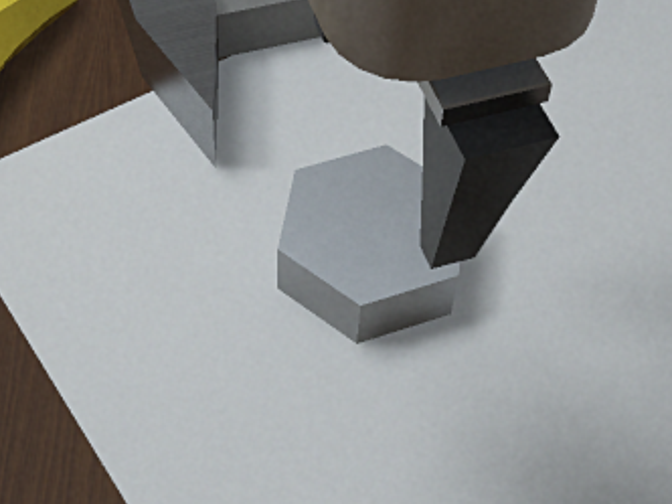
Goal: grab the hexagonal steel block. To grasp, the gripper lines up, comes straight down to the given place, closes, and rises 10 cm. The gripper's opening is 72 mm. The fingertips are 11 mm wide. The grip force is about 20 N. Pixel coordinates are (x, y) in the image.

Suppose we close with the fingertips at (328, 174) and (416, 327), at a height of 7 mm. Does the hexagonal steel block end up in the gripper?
Yes.
